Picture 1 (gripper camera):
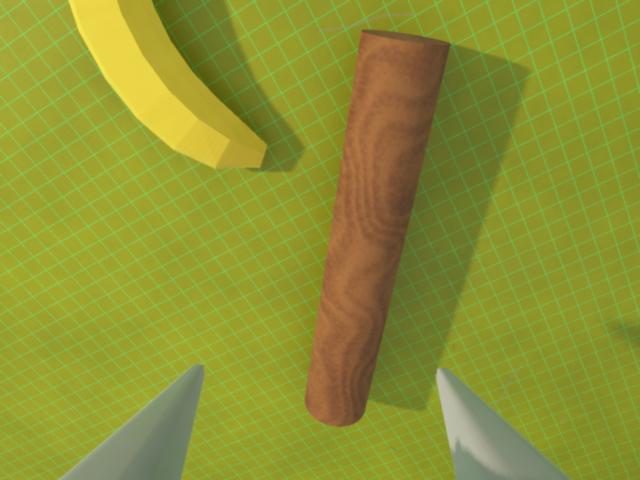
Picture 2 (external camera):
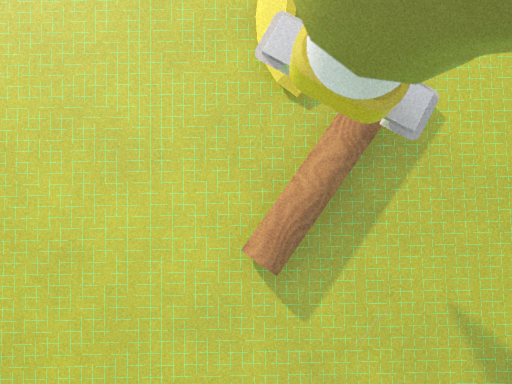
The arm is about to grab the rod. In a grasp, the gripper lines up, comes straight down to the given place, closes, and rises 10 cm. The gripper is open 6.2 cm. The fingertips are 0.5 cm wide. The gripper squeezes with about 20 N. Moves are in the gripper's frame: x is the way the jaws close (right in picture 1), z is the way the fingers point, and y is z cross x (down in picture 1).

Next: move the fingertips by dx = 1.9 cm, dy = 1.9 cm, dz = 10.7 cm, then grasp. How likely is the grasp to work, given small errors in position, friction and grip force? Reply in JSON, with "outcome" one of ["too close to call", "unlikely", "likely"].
{"outcome": "likely"}

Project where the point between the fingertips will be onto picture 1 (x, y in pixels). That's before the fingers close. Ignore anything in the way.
[361, 244]

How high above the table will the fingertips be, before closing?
0.9 cm
